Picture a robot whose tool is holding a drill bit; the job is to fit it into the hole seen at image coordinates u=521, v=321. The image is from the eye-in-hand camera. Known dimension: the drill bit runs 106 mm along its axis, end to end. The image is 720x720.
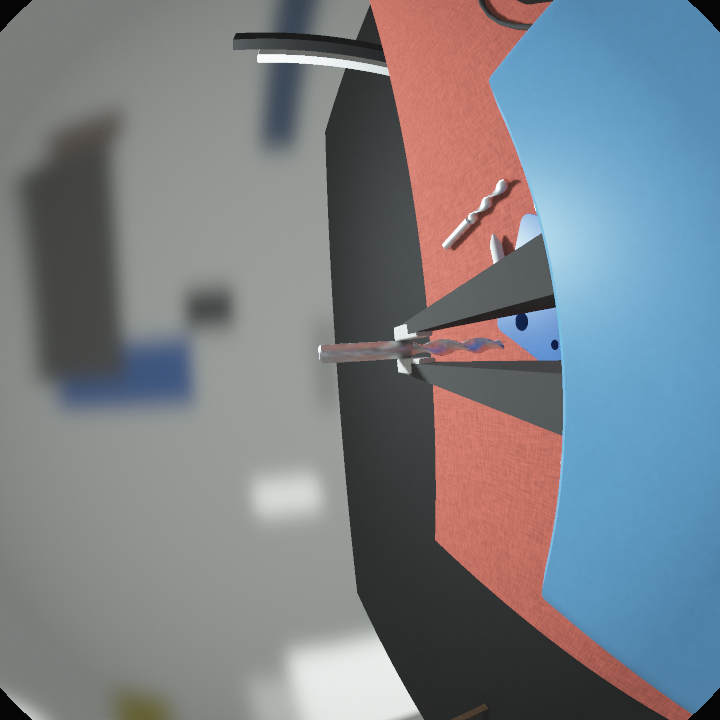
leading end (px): (500, 344)
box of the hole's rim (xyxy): [515, 312, 528, 330]
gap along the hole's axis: 2.2 mm
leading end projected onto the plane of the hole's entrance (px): (502, 344)
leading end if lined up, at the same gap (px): (519, 321)
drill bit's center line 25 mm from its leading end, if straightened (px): (467, 346)
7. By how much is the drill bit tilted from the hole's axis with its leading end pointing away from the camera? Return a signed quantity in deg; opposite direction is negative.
-5.9
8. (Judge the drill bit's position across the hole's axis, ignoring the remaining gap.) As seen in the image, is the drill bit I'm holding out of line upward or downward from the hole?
downward
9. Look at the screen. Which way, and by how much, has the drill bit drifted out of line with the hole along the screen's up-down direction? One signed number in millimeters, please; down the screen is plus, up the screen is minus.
+12.8 mm
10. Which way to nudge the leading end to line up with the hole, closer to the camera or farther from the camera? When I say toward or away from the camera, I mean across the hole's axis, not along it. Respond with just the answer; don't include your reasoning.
closer
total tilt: 5.9 deg
